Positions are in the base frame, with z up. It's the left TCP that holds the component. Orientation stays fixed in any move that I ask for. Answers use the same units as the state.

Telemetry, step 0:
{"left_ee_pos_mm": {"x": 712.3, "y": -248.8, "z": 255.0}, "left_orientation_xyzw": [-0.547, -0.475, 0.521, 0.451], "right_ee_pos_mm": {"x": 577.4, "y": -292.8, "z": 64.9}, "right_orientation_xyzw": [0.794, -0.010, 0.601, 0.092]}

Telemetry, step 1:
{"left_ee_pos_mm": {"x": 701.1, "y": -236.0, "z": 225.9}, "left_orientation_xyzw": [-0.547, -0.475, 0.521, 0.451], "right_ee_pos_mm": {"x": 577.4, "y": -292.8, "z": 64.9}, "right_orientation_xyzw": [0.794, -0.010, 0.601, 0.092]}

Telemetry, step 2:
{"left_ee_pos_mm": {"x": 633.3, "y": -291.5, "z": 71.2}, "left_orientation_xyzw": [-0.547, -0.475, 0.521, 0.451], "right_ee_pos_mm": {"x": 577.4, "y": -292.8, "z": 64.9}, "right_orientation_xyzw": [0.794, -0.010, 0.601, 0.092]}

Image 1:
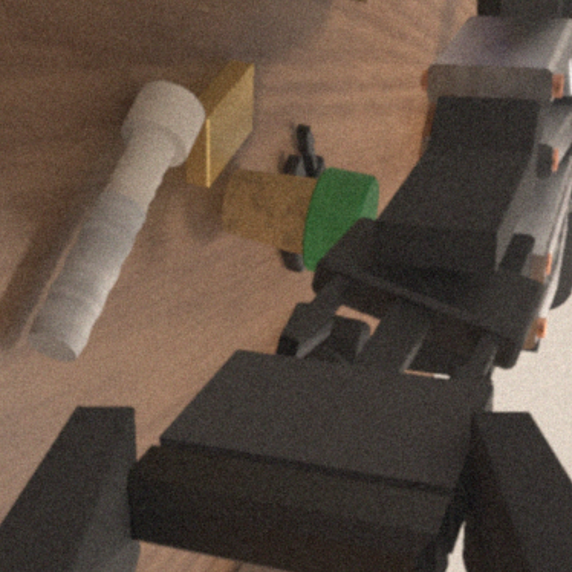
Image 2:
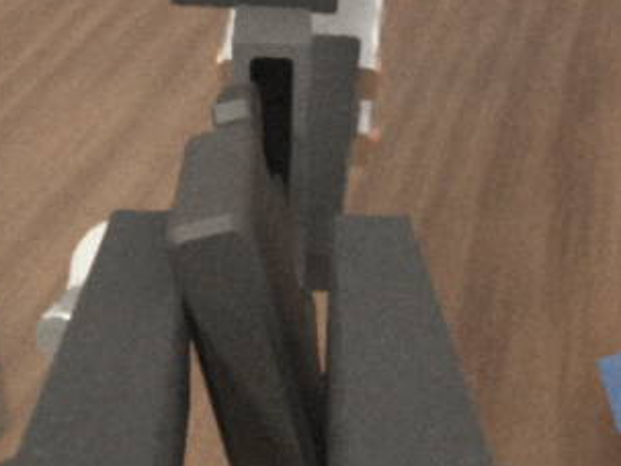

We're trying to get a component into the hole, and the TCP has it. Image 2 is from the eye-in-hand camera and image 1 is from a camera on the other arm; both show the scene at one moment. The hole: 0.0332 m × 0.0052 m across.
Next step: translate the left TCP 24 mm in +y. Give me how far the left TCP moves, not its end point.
{"x": 0.0, "y": 24.0, "z": 0.0}
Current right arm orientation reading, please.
[0.794, -0.010, 0.601, 0.092]
